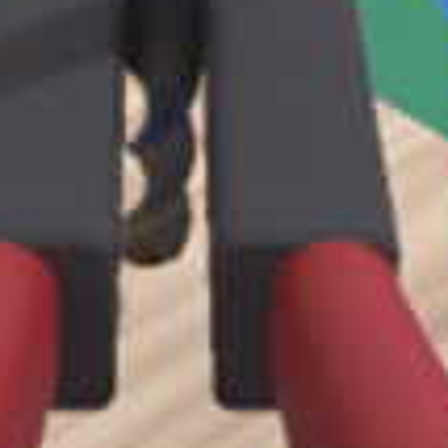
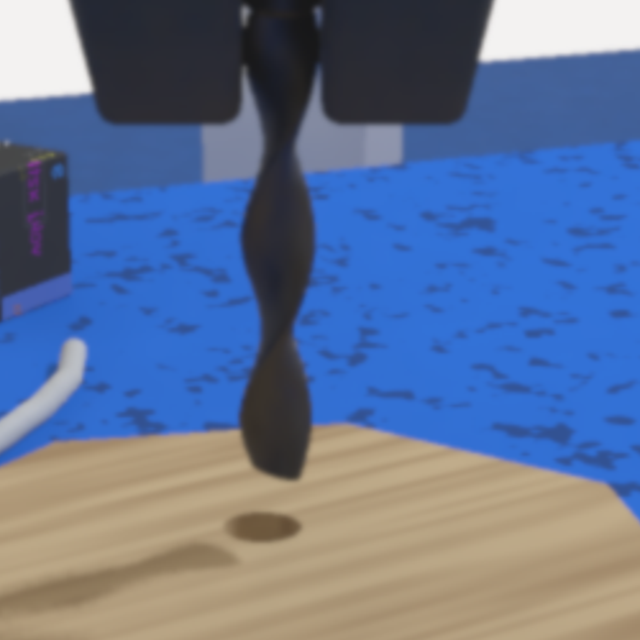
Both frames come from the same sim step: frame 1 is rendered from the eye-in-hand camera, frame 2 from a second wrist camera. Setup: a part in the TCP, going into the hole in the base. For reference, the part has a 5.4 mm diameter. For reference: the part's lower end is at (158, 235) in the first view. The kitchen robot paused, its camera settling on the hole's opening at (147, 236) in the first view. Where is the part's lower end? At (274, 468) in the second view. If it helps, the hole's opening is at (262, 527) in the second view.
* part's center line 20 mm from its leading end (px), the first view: (161, 133)
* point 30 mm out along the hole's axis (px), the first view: (143, 71)
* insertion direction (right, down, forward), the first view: [0.00, 0.53, 0.85]
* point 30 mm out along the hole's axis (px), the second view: (260, 134)
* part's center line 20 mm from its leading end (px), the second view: (278, 205)
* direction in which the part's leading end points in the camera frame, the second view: [-0.01, 0.92, 0.40]
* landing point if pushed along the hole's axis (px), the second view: (274, 539)
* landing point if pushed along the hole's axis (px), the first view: (158, 261)
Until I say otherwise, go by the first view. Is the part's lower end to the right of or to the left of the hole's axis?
right
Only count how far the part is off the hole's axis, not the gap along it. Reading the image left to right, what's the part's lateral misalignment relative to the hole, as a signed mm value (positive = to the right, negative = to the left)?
+0.9 mm
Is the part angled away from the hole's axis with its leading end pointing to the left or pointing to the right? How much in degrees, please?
left, 1 degree
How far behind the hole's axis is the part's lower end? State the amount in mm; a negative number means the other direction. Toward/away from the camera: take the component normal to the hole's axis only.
-2.3
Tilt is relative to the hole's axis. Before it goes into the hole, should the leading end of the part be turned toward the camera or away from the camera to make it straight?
toward
